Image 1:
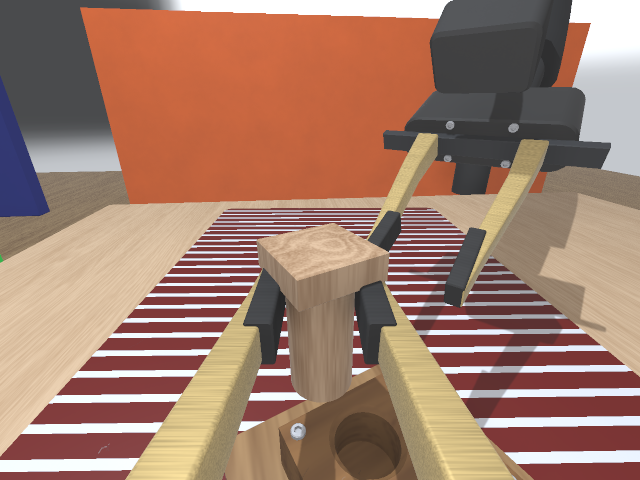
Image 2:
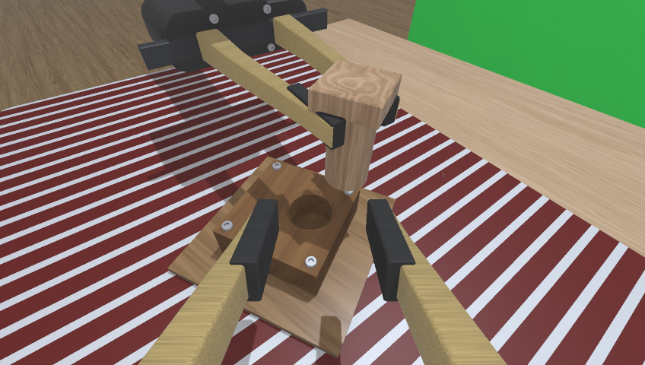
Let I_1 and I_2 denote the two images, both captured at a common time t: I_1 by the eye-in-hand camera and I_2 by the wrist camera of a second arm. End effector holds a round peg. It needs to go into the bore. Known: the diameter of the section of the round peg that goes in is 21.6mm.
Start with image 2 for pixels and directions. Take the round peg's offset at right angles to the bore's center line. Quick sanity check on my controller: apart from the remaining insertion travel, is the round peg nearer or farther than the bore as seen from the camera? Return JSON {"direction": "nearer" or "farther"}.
{"direction": "farther"}
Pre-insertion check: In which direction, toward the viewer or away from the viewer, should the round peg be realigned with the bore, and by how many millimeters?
Toward the viewer, 4.5 mm
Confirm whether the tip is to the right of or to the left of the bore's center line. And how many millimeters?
17.9 mm right
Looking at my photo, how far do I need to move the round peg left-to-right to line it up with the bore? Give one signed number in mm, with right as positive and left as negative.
-17.9 mm
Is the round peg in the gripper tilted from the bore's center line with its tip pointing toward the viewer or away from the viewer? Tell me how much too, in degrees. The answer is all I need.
0°
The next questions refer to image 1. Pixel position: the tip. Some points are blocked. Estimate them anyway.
(321,379)
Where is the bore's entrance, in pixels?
(367,438)
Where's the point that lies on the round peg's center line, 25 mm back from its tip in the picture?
(320,323)
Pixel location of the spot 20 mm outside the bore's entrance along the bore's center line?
(371,399)
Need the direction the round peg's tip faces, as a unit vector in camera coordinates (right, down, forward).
[0.01, 0.92, 0.39]
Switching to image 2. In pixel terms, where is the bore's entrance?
(310,208)
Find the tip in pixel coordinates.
(345,178)
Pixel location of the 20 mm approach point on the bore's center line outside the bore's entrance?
(310,183)
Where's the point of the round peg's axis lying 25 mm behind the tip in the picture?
(350,139)
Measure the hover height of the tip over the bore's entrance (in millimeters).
20.7
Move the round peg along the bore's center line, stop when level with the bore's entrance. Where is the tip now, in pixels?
(342,203)
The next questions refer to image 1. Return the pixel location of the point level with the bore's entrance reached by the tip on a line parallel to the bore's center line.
(321,419)
